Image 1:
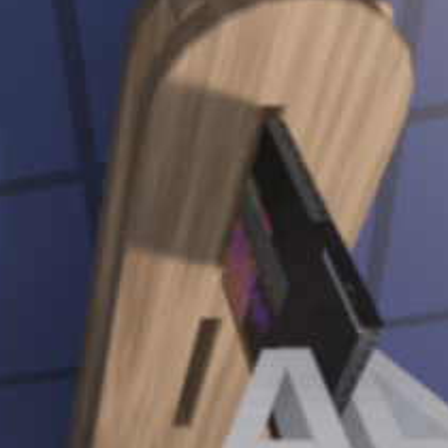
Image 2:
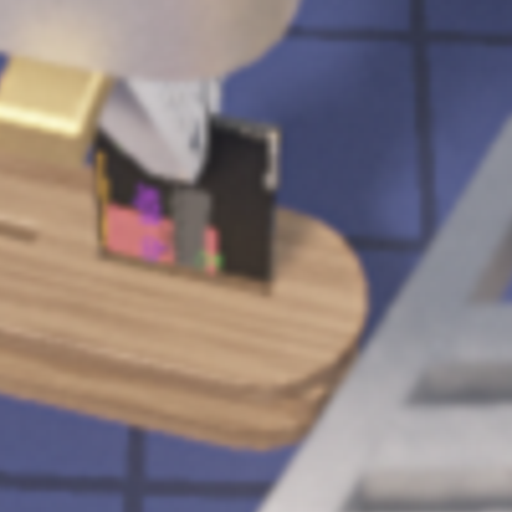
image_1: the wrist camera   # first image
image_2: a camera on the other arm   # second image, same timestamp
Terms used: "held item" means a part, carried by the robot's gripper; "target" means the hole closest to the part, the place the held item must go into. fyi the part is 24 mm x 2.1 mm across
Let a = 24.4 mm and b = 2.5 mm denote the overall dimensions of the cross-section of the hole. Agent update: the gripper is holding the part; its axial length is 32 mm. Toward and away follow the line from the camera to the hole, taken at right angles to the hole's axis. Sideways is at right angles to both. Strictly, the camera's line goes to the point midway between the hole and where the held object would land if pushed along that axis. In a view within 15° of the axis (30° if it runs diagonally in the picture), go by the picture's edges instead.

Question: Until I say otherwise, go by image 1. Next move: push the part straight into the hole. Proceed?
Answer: Yes. It's lined up and straight, so push it straight in.

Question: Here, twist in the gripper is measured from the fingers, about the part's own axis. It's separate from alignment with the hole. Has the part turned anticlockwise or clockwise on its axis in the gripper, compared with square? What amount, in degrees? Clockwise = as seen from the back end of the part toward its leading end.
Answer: 0 degrees
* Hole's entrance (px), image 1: [245, 195]
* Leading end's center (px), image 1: [249, 204]
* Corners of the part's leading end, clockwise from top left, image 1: [264, 118], [283, 118], [236, 278], [219, 278]
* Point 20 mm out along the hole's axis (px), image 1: [291, 312]
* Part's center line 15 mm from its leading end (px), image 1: [282, 291]
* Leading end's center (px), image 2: [185, 260]
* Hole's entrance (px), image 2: [185, 267]
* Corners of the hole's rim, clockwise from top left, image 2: [102, 241], [274, 279], [270, 294], [97, 255]
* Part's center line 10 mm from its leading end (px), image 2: [185, 217]
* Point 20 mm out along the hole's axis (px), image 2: [184, 179]
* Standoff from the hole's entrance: 1.7 mm
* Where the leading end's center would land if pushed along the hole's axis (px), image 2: [185, 267]
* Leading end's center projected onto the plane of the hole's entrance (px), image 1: [245, 195]
